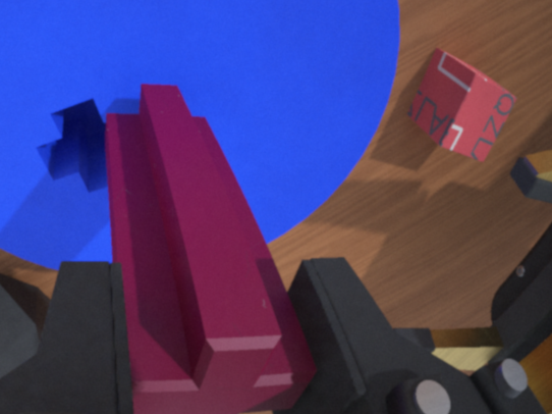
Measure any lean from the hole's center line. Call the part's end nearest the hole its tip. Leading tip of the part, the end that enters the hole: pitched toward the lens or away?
Away

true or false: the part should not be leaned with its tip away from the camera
true

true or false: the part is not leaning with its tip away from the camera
false

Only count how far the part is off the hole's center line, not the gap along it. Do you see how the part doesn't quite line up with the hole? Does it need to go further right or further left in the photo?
It needs to go further left.

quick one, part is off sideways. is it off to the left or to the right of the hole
to the right

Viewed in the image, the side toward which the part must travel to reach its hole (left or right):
Left

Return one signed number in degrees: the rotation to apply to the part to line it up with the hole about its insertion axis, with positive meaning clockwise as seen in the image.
-22

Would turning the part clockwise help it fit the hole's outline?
No.

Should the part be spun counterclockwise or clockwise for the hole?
Counterclockwise

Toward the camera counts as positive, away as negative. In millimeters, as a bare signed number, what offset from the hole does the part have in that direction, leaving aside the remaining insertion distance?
7.1

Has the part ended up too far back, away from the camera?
No

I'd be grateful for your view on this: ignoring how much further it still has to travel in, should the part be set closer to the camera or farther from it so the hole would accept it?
farther
